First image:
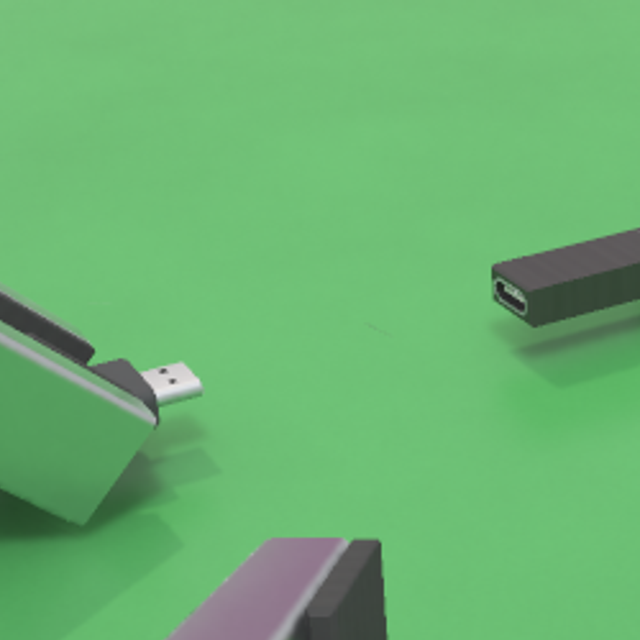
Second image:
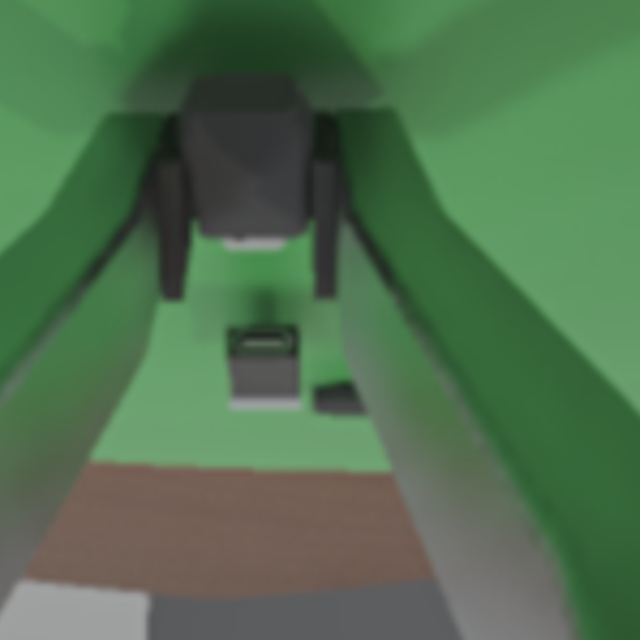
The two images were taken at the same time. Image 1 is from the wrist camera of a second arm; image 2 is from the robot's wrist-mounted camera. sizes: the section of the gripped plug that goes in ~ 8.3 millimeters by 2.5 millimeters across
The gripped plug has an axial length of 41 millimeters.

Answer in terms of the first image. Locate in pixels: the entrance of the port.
(510, 296)
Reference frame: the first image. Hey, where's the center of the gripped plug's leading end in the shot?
(192, 378)
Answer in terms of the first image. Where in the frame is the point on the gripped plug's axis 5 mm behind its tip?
(156, 387)
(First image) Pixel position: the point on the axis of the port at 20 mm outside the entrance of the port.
(385, 328)
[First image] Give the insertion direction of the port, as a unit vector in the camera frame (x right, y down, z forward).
[0.86, -0.23, 0.45]
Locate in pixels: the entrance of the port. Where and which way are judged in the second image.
(262, 341)
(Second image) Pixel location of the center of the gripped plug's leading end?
(254, 239)
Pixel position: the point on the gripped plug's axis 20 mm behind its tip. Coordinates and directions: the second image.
(249, 177)
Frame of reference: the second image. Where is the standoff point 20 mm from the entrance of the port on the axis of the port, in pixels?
(259, 305)
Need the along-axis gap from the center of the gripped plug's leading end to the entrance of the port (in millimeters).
48.3
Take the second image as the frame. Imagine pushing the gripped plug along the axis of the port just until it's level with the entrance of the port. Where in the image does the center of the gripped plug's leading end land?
(262, 341)
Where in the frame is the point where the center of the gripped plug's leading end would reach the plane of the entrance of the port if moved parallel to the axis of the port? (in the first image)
(510, 296)
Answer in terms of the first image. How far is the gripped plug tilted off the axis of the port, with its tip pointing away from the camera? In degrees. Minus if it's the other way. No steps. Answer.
0
